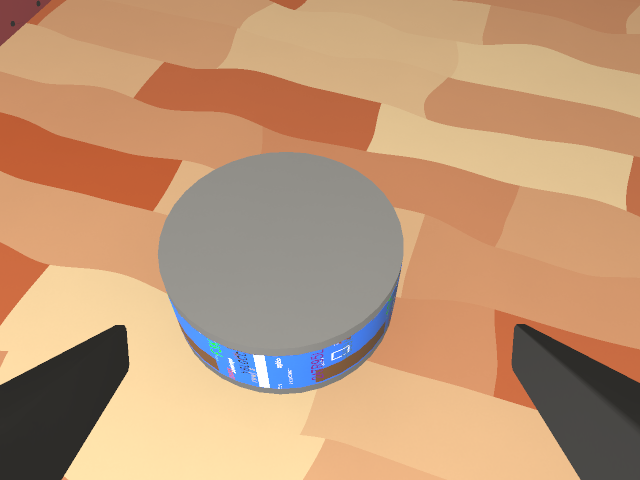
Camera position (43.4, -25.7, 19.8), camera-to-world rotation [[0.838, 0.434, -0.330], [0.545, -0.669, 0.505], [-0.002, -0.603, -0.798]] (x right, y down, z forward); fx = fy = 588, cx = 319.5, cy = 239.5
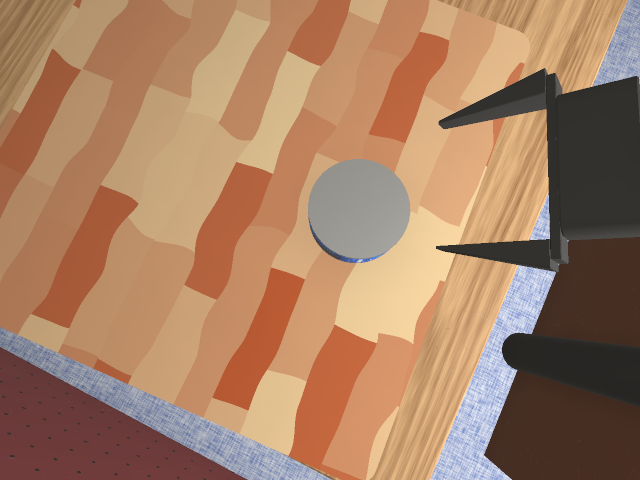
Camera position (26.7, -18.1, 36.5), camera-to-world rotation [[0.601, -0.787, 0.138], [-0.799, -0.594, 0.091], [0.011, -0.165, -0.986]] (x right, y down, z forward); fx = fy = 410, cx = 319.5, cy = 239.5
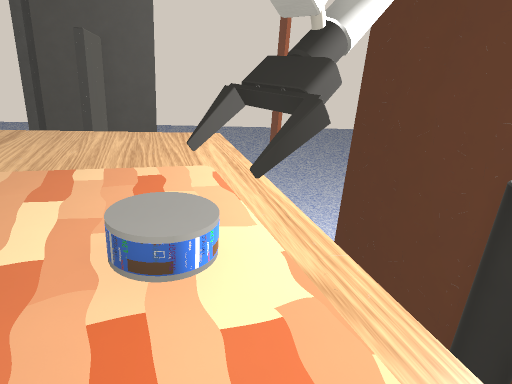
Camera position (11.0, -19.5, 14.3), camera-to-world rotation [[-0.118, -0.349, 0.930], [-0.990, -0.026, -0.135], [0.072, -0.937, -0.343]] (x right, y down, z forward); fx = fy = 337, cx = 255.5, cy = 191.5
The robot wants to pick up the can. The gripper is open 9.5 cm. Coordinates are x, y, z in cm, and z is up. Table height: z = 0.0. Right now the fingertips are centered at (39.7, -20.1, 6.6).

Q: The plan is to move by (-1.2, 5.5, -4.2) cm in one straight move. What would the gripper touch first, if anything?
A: The can

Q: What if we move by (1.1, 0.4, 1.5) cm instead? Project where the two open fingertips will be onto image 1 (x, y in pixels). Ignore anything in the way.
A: (160, 326) and (585, 325)

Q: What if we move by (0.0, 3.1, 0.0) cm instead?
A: (209, 259) and (556, 258)
